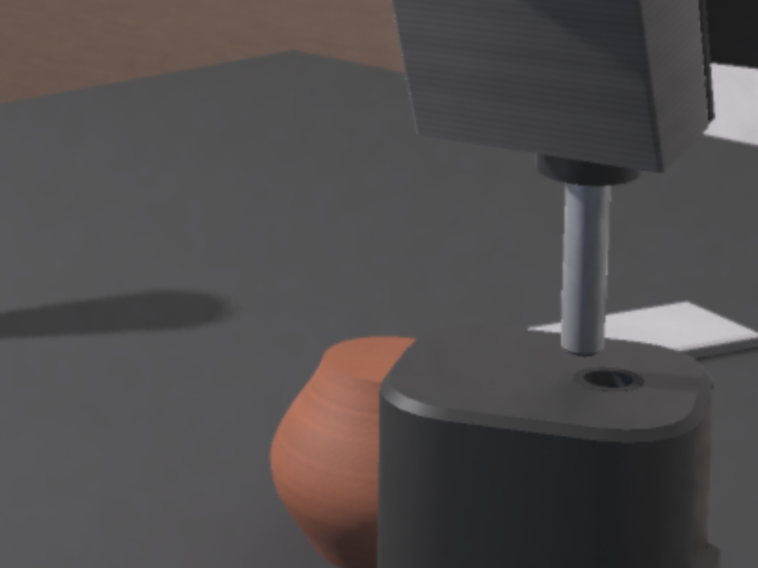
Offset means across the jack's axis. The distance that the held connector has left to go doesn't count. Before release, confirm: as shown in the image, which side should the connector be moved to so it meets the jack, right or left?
Right

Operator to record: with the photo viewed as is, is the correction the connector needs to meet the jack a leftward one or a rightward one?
Rightward

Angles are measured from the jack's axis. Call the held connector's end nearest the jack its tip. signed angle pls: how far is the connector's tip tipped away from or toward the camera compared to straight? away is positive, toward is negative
+5°

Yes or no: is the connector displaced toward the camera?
No
